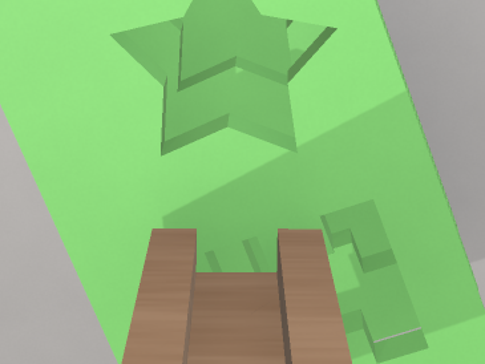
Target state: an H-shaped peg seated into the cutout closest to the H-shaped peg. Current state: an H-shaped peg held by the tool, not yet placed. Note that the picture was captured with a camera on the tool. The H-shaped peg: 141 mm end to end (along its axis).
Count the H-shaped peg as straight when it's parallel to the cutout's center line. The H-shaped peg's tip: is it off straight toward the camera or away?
Away, by 10°.
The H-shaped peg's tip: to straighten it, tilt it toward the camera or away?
Toward, by 10°.
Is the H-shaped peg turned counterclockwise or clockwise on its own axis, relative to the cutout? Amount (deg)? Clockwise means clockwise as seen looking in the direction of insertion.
clockwise, 21°
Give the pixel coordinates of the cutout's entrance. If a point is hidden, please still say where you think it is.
(317,300)
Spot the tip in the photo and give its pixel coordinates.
(235,309)
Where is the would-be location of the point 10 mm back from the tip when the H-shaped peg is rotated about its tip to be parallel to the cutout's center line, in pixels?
(233,339)
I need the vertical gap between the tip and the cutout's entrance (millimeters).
5.2 mm
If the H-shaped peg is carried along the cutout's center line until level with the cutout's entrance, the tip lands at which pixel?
(236,294)
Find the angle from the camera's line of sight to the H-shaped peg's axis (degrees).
28°
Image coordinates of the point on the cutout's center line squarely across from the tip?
(318,315)
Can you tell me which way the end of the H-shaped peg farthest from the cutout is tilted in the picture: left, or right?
Right
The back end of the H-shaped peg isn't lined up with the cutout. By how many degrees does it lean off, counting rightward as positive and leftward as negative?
+3°
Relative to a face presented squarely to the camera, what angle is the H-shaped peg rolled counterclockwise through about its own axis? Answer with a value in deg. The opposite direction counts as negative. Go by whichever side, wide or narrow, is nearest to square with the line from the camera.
-1
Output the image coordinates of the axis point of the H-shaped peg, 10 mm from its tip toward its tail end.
(235,332)
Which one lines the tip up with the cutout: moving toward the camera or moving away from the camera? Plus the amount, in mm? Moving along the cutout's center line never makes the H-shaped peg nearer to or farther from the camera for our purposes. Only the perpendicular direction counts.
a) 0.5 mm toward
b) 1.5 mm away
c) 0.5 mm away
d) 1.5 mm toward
b
